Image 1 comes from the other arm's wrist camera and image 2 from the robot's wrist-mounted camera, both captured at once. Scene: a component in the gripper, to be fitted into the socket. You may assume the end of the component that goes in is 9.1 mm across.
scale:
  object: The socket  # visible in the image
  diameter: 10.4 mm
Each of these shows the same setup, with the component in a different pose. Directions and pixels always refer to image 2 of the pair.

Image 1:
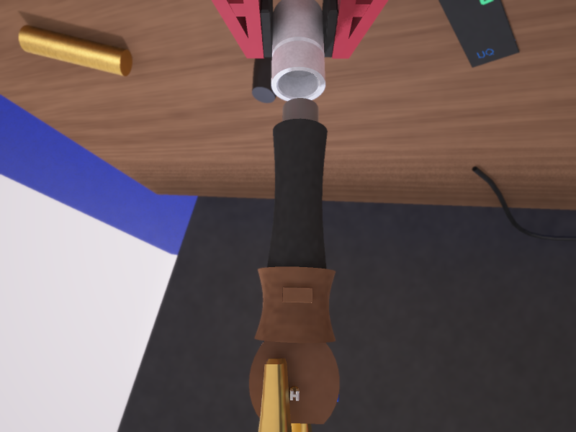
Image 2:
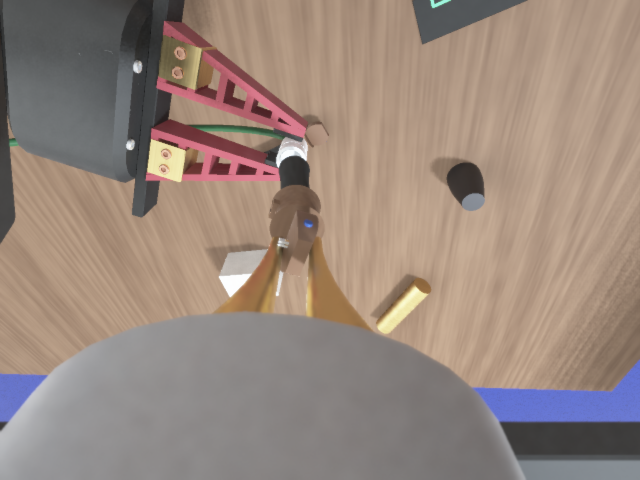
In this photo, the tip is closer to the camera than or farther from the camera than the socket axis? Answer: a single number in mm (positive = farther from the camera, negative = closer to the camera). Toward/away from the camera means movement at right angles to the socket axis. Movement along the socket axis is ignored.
0
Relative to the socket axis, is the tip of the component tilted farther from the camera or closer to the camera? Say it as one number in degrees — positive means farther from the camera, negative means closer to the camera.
-2.2
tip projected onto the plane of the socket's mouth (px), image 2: [294, 161]

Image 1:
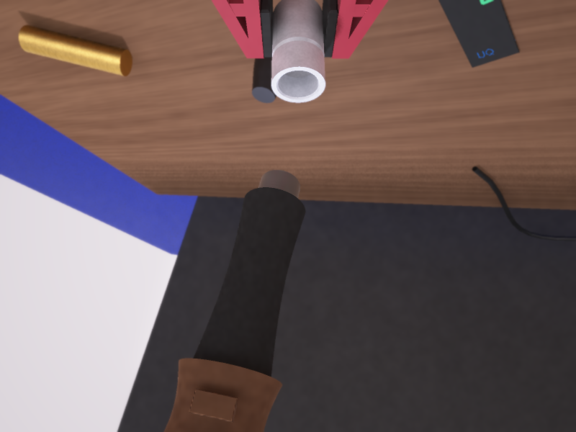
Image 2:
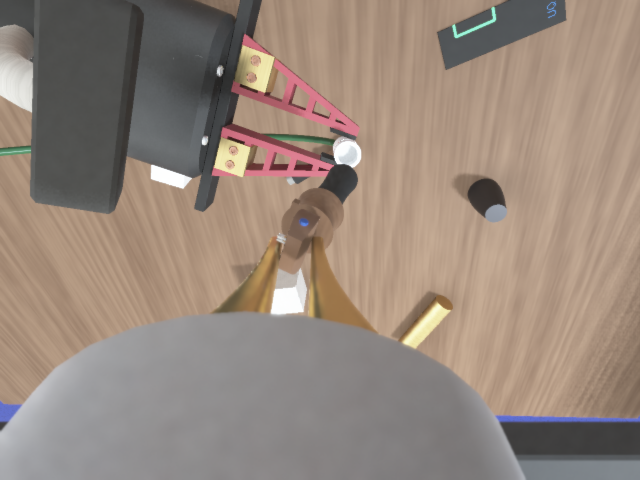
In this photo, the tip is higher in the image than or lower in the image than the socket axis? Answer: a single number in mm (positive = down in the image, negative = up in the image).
+4
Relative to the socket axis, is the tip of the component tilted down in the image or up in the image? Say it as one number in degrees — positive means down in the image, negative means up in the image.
-6.0
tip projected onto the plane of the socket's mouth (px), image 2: [342, 162]

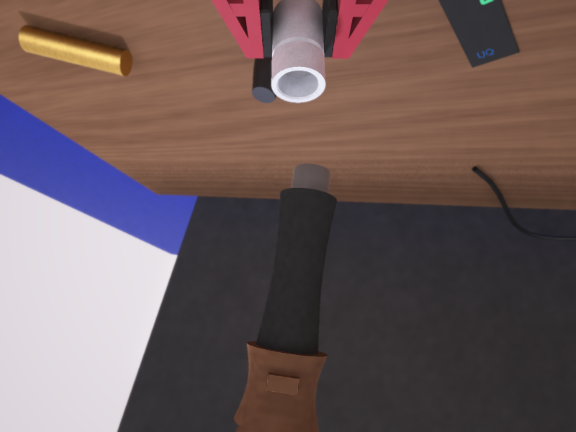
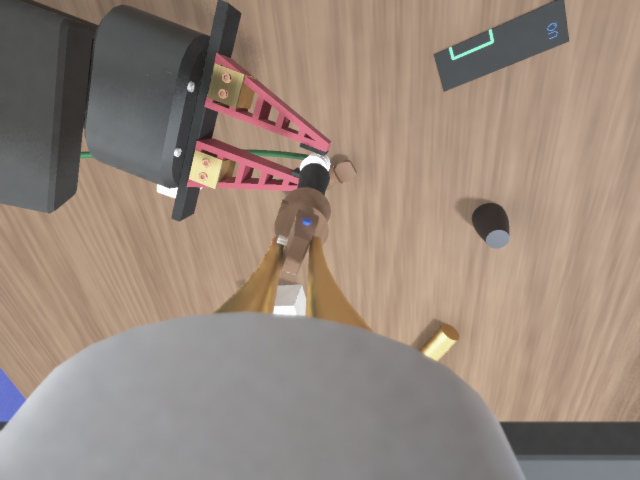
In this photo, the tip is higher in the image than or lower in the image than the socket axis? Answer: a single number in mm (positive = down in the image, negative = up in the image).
-2
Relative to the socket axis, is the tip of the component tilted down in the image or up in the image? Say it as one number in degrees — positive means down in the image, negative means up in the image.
-9.7
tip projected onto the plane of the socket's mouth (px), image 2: [320, 165]

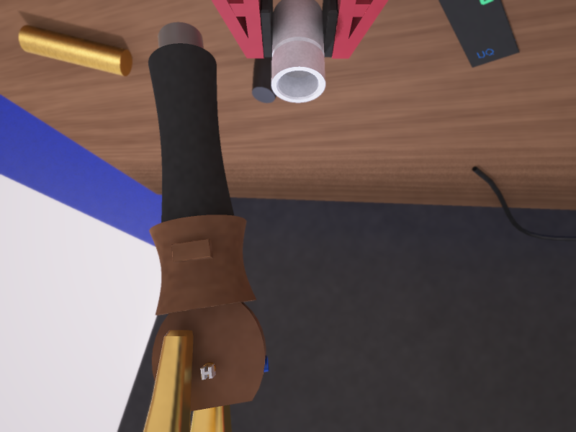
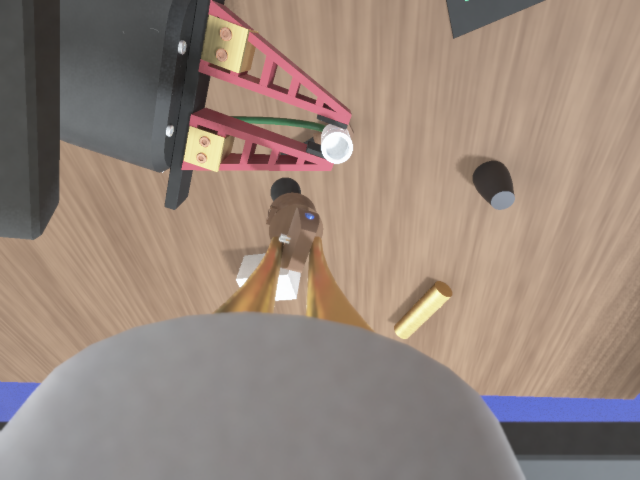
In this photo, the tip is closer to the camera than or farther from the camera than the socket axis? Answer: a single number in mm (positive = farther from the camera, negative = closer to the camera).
+21
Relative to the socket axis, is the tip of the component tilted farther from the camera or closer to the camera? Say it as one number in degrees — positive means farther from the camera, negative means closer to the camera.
+6.8
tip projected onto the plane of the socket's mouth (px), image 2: [284, 188]
